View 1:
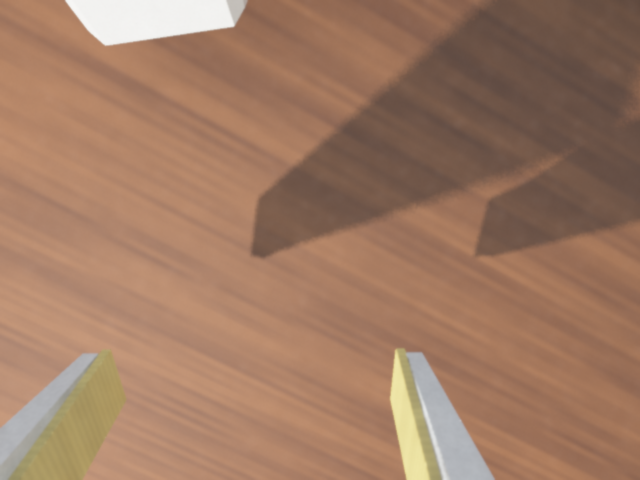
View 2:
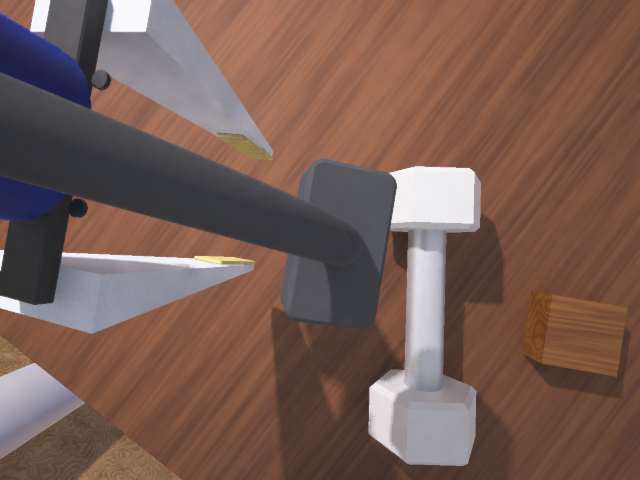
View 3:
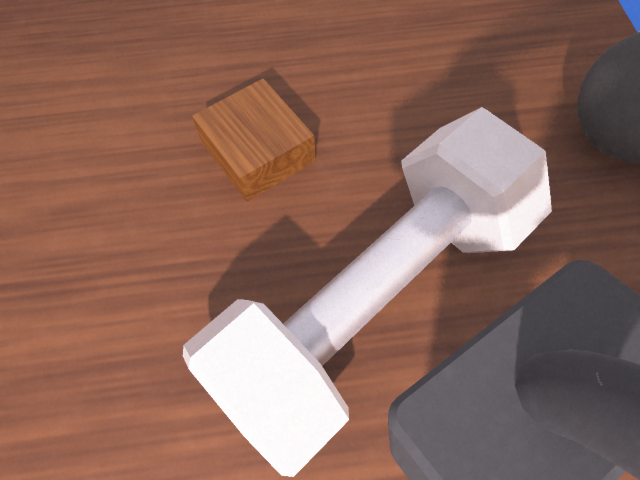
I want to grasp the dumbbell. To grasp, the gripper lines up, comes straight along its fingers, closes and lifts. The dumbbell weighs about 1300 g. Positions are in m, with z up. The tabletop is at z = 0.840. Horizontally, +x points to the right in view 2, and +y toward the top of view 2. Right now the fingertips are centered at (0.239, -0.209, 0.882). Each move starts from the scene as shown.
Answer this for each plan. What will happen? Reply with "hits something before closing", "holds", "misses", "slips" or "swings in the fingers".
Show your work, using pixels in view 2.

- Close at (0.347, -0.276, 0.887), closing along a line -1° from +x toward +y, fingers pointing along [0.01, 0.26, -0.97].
Open fingertips: (377, 317) and (481, 319)
Their height above the table: 0.047 m
Way in: clear.
Between the pads: nothing. They close 0.003 m short of it.
Answer: misses

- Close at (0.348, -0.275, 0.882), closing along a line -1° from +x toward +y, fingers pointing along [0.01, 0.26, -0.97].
Open fingertips: (378, 314) and (479, 316)
Their height above the table: 0.042 m
Way in: clear.
The fingers overlap it by 0.002 m from their tips.
They meet a corner or a slope.
That's too steep for friction to hold.
Answer: slips

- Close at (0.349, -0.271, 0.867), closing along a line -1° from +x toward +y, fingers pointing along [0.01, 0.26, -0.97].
Open fingertips: (375, 304) and (471, 306)
Their height above the table: 0.027 m
Way in: clear.
The fingers overlap it by 0.017 m from their tips.
Width at the pads: 0.023 m
Once gripped, the pads press on it head-on.
Weight: about 1300 g
Center of mass: (425, 307)
The pads can hold that.
Answer: holds

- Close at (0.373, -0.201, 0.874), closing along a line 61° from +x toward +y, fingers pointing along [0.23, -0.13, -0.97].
Open fingertips: (440, 240) and (487, 155)
Their height above the table: 0.034 m
Way in: a finger hits the dumbbell at (430, 233).
Answer: hits something before closing

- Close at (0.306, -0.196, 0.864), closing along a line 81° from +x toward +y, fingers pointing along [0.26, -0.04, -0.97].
Open fingertips: (351, 238) and (366, 146)
Their height above the table: 0.024 m
Way in: clear.
Between the pads: nothing. They close 0.003 m to the side of it.
Answer: misses
